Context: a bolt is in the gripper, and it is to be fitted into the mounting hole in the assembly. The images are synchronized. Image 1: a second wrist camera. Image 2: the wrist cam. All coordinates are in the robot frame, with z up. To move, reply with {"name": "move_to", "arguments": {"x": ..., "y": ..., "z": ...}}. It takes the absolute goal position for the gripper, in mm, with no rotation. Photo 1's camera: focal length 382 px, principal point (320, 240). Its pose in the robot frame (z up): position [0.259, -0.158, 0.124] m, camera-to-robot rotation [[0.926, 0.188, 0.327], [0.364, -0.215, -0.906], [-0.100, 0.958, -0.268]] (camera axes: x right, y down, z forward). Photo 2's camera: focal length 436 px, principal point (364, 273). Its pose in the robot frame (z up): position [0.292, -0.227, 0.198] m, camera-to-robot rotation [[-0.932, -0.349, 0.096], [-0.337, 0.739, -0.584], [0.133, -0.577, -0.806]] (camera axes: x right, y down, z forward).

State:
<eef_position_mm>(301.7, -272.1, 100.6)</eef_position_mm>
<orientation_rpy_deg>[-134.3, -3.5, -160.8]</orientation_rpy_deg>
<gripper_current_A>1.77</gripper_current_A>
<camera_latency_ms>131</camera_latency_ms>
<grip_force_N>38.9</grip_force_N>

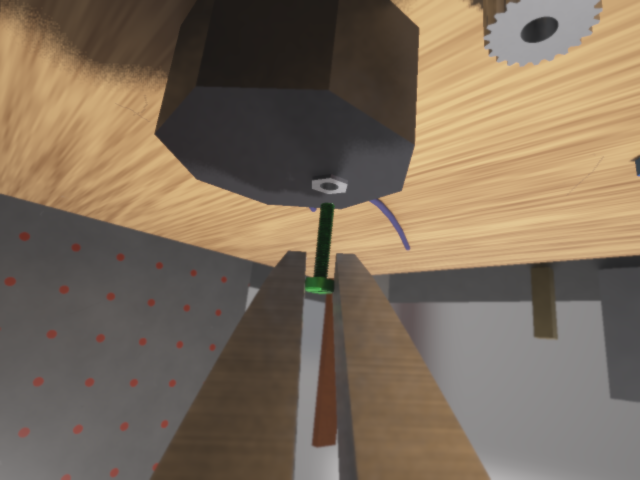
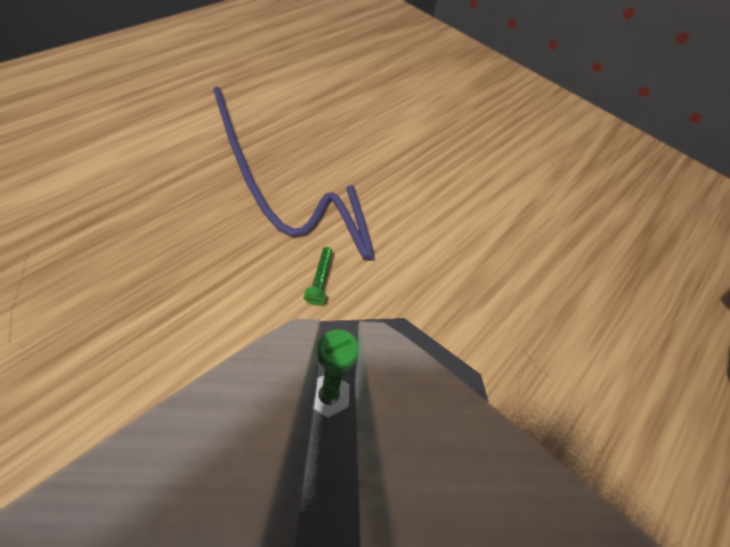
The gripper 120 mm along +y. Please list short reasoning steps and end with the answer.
Now at (301.7, -272.1, 100.6)
Move by (0.0, 120.0, 0.0)
x: 301.7 + 0.0 = 301.7
y: -272.1 + 120.0 = -152.1
z: 100.6 + 0.0 = 100.6
Answer: {"name": "move_to", "arguments": {"x": 301.7, "y": -152.1, "z": 100.6}}
